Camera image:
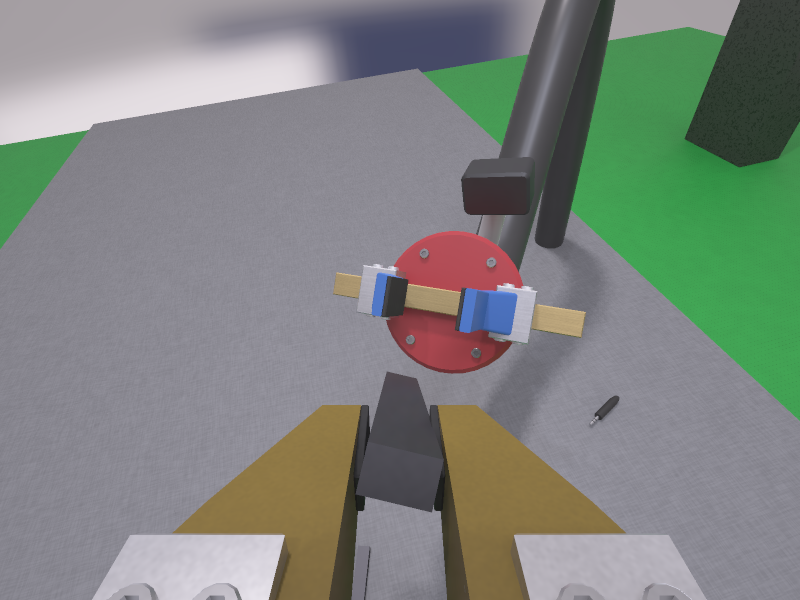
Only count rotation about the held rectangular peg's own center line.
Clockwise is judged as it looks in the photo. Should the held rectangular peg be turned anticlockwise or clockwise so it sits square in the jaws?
Anticlockwise
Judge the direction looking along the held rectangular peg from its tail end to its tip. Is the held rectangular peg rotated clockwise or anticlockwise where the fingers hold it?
Clockwise
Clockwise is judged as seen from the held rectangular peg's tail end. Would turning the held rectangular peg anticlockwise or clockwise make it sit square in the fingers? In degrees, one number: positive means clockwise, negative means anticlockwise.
-13
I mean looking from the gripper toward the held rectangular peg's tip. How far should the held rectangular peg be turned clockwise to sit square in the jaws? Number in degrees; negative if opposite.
-13
